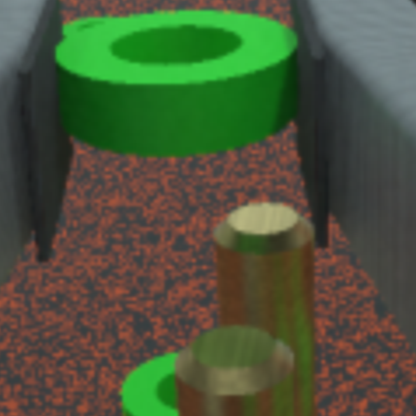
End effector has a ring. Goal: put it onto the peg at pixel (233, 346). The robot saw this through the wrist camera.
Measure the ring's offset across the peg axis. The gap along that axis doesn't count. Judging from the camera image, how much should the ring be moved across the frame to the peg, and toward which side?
3.8 mm toward the right
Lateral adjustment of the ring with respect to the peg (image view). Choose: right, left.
Right
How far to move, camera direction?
21.9 mm toward the camera.
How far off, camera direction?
21.9 mm too far from the camera.
